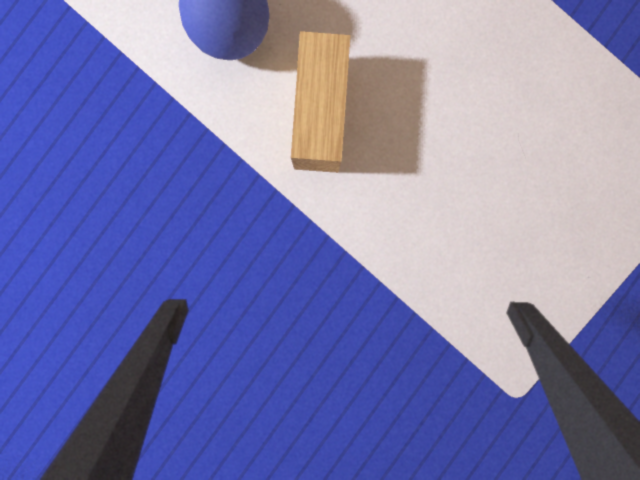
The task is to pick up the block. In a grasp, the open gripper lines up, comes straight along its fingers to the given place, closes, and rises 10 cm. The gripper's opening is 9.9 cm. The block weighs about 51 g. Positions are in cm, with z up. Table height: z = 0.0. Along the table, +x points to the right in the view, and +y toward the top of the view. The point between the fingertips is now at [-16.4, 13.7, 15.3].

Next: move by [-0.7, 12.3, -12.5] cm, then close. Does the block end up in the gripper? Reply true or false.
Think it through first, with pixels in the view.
Open fingertips: [240, 74] and [402, 76]
Their height above the table: 2.8 cm
Way in: clear.
The fingers overlap it by 1.4 cm from their tips.
Width at the pads: 3.0 cm
Once gripped, the pads press on it head-on.
Weight: about 51 g
Center of mass: [320, 107]
The pads can hold that.
Answer: true

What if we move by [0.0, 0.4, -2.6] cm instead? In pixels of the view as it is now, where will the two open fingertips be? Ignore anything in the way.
[209, 284] and [475, 286]

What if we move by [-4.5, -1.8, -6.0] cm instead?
[129, 327] and [349, 328]

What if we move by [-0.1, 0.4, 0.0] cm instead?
[185, 291] and [505, 293]

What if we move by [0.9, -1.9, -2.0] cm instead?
[231, 350] and [508, 352]
